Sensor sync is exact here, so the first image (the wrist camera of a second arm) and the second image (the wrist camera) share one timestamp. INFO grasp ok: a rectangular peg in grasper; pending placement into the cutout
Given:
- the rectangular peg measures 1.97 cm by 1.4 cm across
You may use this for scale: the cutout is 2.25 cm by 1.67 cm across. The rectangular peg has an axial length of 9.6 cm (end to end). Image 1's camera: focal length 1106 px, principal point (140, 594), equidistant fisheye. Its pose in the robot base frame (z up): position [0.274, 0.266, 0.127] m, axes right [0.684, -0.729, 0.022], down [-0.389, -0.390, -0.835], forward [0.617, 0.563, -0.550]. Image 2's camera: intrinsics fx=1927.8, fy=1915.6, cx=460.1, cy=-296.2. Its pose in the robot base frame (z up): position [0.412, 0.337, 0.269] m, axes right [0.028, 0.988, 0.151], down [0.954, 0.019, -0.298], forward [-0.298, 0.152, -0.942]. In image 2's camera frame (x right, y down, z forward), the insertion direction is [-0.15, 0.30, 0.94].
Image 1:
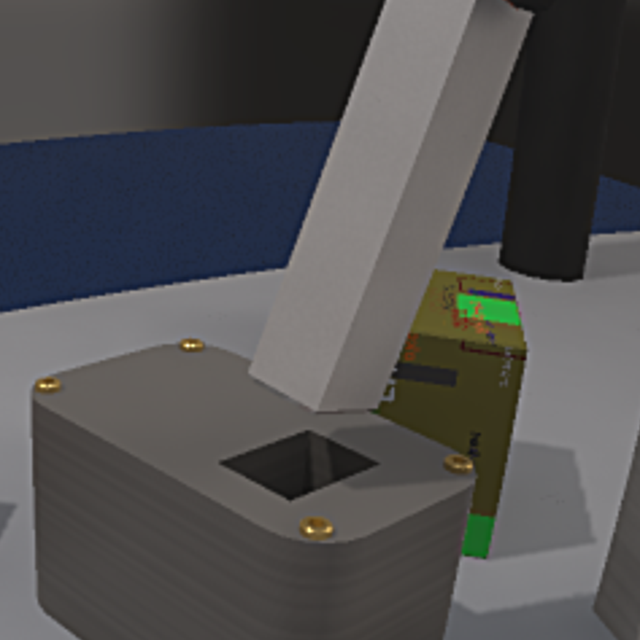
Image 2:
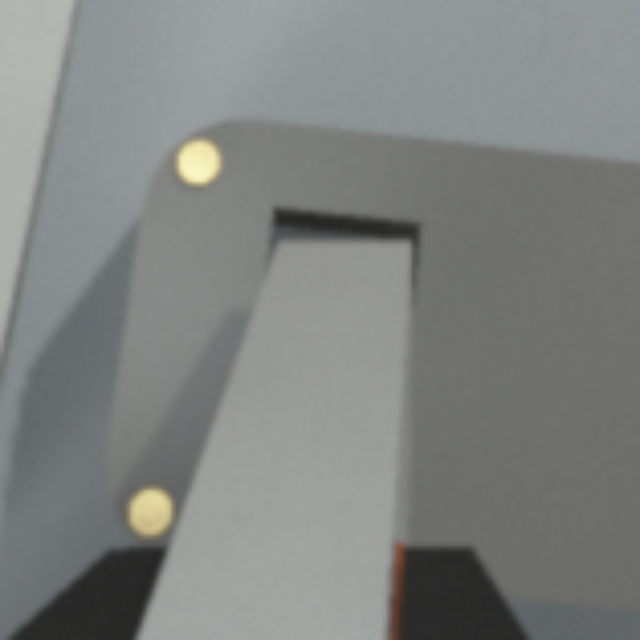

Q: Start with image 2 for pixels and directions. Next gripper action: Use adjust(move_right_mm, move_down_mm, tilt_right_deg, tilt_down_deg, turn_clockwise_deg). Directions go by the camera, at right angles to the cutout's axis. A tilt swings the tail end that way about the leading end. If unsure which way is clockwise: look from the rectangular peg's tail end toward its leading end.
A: adjust(0.0, -1.4, 8, -15, 7)
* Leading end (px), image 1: (311, 398)
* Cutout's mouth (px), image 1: (300, 463)
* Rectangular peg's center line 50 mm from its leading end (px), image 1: (422, 111)
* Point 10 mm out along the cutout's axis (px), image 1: (305, 408)
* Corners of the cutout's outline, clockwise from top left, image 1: (217, 462), (309, 429), (381, 463), (290, 501)
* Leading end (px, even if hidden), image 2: (345, 333)
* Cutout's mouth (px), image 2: (336, 318)
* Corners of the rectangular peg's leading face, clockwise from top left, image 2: (290, 250), (401, 250), (401, 416), (290, 416)
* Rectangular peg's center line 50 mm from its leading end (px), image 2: (313, 517)
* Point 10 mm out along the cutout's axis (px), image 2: (344, 319)
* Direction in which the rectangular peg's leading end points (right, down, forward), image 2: [-0.01, 0.04, 1.00]
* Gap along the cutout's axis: 11.4 mm
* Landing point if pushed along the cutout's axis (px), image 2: (336, 332)
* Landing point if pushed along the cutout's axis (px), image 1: (305, 460)
